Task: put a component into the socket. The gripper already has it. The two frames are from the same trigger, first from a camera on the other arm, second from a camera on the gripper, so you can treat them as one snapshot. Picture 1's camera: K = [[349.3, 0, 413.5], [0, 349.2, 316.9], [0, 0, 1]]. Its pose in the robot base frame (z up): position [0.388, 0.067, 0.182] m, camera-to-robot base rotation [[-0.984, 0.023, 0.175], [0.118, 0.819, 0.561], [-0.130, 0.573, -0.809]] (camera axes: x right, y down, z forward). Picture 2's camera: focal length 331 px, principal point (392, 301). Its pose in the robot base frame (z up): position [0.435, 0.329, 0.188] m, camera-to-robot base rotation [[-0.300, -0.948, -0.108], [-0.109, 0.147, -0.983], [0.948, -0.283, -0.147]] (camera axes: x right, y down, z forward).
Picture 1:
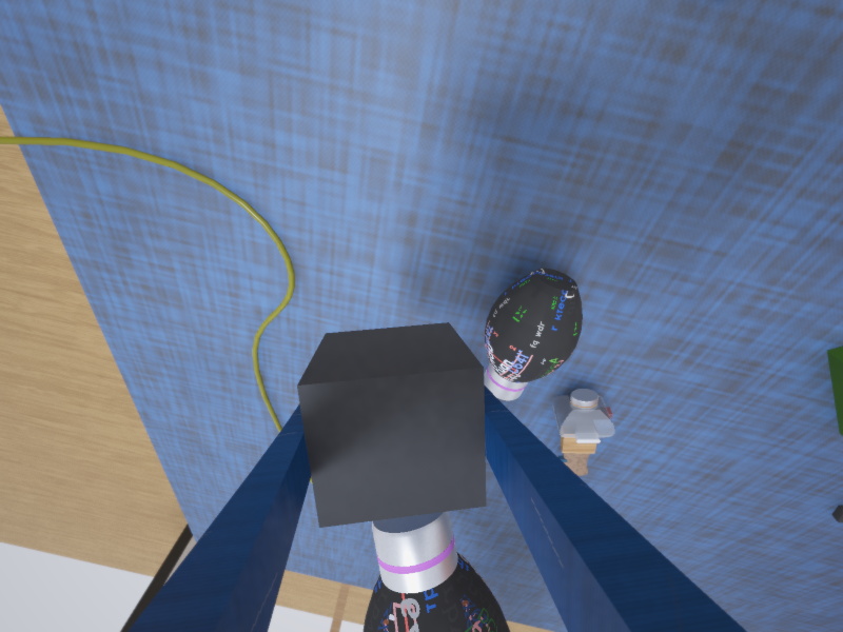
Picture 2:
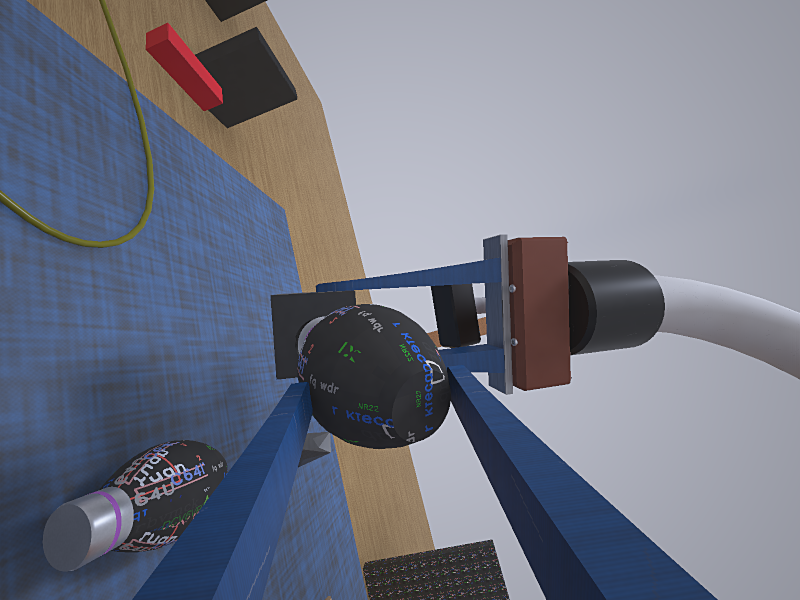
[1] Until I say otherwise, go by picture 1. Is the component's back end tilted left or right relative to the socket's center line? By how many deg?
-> 7.0 deg right

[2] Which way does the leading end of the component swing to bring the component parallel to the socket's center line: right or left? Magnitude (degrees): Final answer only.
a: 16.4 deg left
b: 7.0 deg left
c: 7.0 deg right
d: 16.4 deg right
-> c

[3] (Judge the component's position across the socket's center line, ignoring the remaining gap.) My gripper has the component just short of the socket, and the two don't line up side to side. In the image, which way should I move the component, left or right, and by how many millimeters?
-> Right, 2.6 mm

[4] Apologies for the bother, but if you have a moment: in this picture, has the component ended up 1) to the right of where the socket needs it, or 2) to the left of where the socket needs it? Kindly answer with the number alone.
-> 2
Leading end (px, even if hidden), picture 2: (322, 341)
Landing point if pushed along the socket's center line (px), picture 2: (322, 336)
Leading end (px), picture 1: (409, 511)
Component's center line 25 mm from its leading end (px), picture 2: (344, 355)
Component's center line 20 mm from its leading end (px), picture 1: (421, 576)
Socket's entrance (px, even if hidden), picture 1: (414, 465)
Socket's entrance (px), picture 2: (319, 342)

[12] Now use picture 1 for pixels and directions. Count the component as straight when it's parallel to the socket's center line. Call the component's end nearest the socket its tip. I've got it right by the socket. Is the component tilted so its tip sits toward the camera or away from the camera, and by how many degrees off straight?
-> Tip away from the camera, 18.5°

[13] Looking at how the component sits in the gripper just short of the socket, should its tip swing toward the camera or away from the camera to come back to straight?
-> Its tip should swing 18.5° toward the camera.
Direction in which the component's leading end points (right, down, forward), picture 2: [-0.53, -0.13, 0.84]
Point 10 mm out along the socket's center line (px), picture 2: (320, 345)

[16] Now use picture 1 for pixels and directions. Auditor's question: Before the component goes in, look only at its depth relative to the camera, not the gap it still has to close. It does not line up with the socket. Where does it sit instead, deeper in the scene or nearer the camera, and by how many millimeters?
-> Nearer the camera, 1.4 mm

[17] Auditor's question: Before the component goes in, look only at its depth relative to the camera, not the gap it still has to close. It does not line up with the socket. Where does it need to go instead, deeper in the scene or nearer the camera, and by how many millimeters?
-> Deeper in the scene, 1.4 mm
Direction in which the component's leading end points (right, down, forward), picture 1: [-0.20, -0.98, 0.07]
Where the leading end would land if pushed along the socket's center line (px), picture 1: (405, 468)

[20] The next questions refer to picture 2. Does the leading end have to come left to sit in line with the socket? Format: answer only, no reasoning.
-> Yes
